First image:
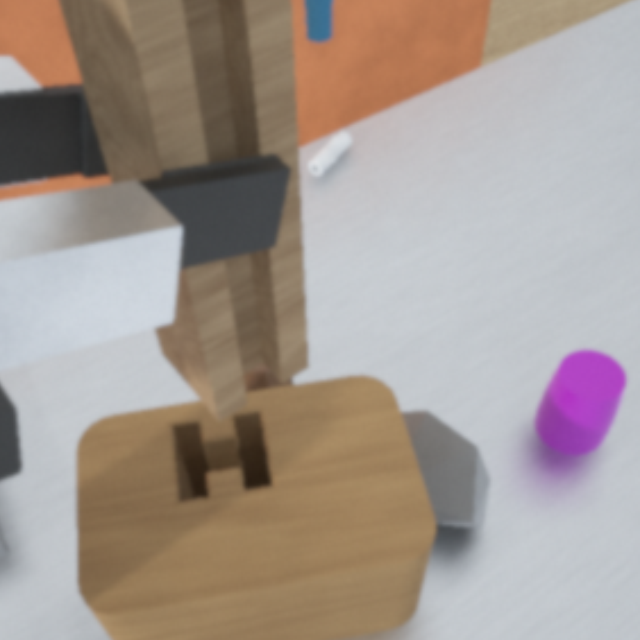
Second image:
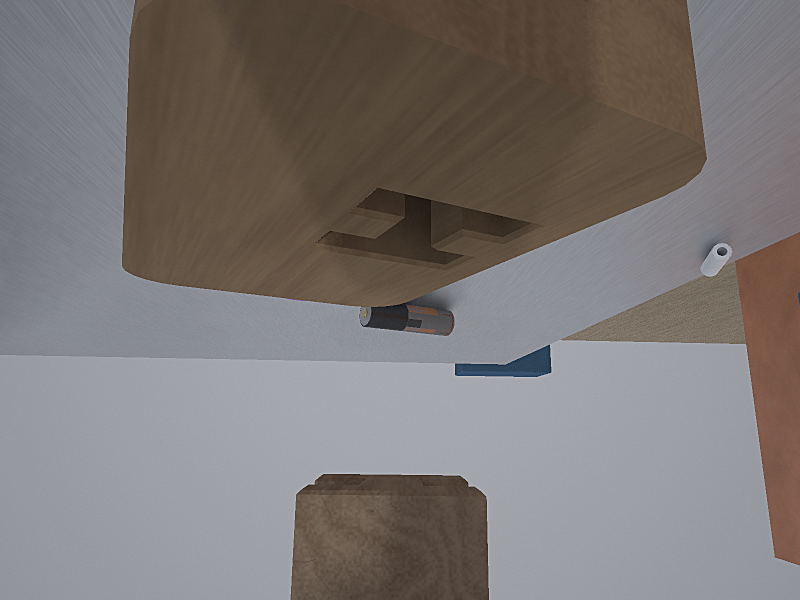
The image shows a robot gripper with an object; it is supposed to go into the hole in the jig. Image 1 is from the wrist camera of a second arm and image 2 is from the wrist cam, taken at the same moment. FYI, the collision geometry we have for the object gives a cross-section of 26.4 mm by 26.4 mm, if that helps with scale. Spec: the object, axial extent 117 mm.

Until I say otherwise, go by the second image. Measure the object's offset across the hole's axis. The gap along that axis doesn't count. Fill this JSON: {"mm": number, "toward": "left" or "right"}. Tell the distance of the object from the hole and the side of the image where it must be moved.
{"mm": 4.0, "toward": "right"}
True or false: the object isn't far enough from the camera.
False
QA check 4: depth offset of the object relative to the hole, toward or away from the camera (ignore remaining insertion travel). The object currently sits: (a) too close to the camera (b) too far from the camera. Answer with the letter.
b
